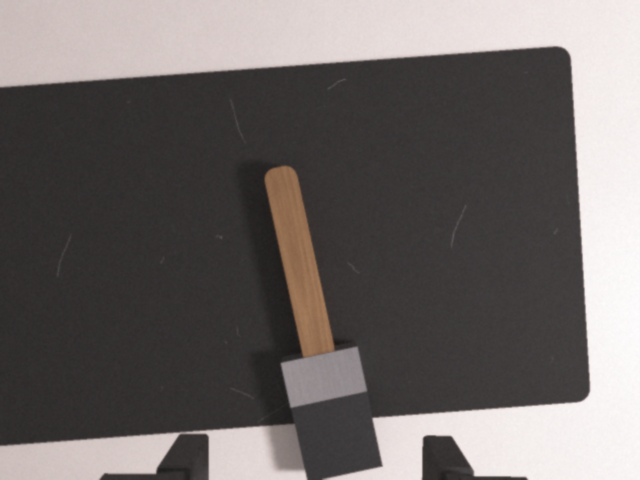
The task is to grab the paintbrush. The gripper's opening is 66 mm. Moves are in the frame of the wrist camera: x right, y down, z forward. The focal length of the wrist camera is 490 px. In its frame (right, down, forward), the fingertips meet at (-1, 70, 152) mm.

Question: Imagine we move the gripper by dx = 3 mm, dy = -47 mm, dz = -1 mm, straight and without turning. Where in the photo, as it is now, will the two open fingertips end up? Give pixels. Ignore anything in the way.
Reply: (217, 313) and (431, 315)

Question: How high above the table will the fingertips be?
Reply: 138 mm

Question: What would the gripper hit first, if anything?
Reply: Nothing
